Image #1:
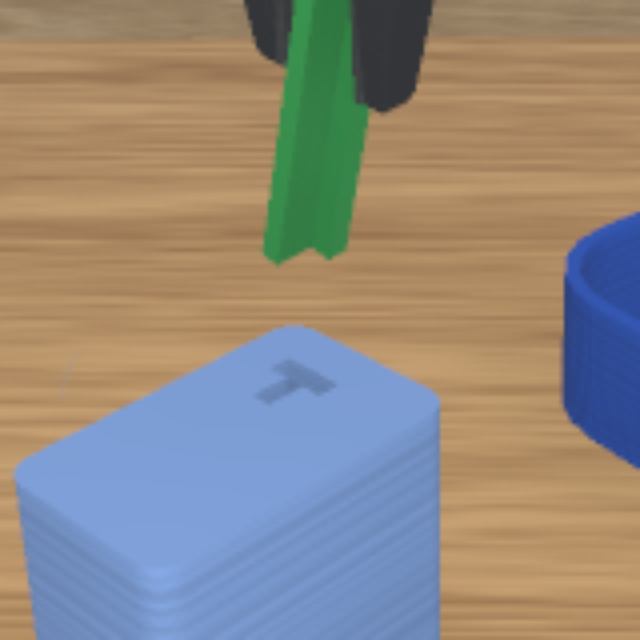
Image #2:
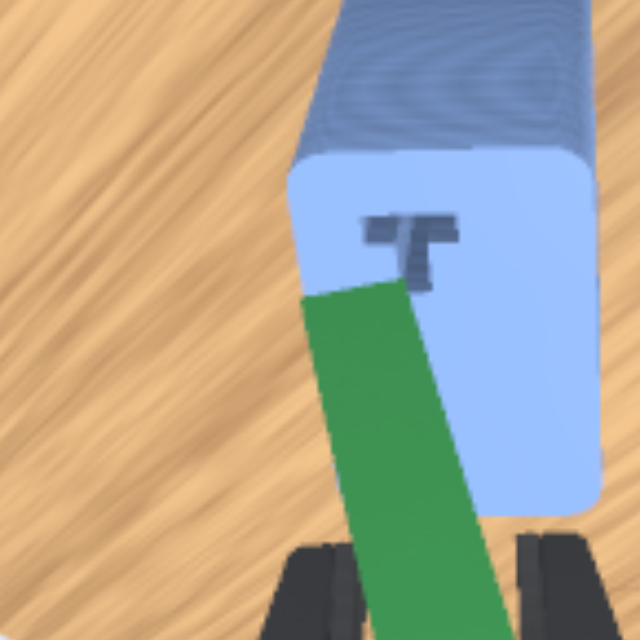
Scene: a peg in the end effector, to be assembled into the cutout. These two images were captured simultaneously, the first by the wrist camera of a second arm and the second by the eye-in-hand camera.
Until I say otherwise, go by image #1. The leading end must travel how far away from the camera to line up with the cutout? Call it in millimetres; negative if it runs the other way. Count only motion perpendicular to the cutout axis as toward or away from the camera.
-5

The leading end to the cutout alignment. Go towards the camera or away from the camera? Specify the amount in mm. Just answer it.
5 mm towards

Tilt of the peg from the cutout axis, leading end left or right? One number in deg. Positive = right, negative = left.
-8.0

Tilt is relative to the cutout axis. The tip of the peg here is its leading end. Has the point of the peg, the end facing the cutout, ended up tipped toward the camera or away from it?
Away from it

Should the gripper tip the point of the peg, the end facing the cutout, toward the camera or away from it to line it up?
Toward the camera
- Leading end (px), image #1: (295, 247)
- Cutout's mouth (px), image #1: (287, 385)
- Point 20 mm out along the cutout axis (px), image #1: (280, 246)
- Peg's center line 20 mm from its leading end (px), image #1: (313, 122)
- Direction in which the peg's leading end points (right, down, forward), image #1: [-0.12, 0.73, 0.67]
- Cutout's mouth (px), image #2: (412, 254)
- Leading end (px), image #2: (357, 324)
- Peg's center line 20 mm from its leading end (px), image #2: (401, 494)
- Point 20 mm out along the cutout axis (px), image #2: (390, 391)
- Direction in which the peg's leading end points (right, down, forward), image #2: [-0.23, -0.56, 0.79]
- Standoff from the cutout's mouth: 17 mm
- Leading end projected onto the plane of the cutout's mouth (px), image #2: (379, 213)
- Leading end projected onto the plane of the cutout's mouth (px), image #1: (300, 363)

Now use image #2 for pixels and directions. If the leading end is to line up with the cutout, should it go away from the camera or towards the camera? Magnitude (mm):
4 mm away

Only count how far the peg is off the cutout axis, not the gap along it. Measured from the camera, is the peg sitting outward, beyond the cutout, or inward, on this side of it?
Inward
